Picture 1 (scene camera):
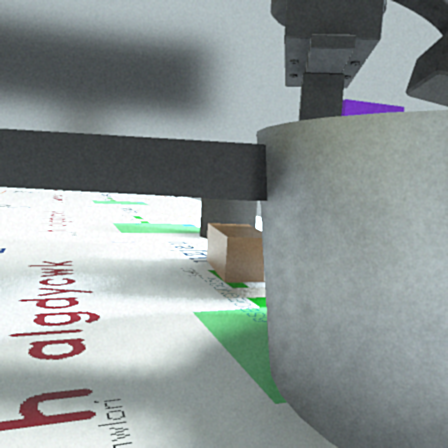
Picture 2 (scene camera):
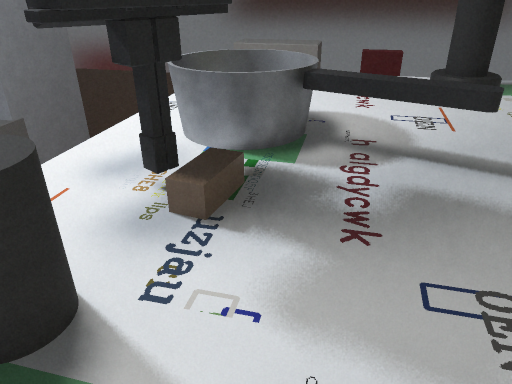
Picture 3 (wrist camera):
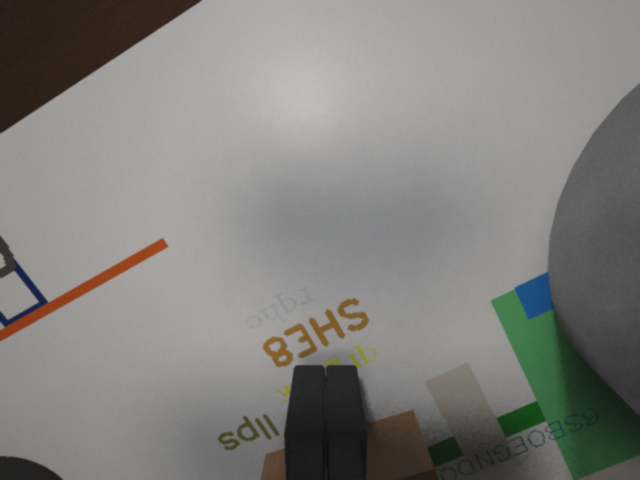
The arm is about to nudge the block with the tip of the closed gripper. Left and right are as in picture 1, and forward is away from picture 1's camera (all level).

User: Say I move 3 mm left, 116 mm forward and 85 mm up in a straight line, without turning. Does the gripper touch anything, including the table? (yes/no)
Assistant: no
